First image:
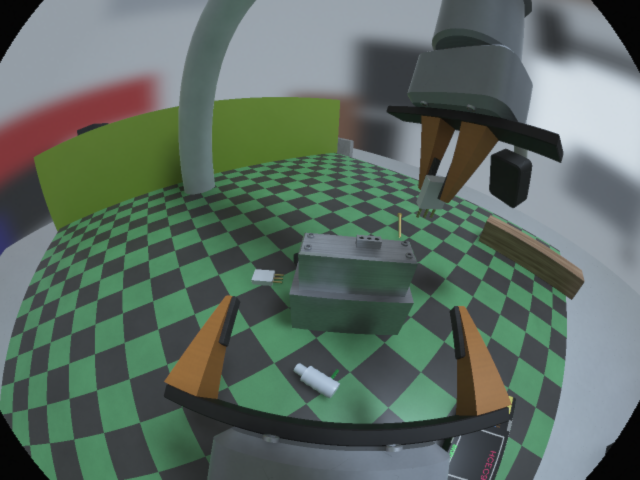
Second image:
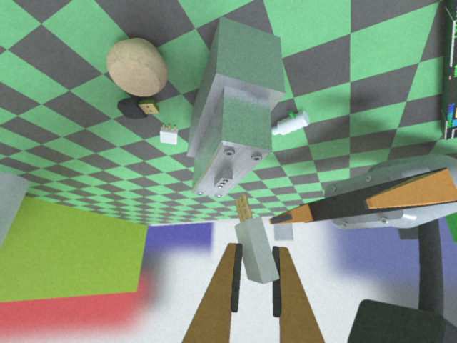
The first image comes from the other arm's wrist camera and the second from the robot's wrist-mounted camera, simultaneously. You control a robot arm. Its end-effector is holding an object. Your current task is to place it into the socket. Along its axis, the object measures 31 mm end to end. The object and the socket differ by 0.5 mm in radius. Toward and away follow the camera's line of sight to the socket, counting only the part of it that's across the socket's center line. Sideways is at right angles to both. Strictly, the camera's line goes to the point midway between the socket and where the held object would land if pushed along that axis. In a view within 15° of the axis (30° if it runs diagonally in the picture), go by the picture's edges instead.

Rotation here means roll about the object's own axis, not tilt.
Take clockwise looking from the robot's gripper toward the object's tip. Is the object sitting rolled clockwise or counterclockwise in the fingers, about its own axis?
Clockwise
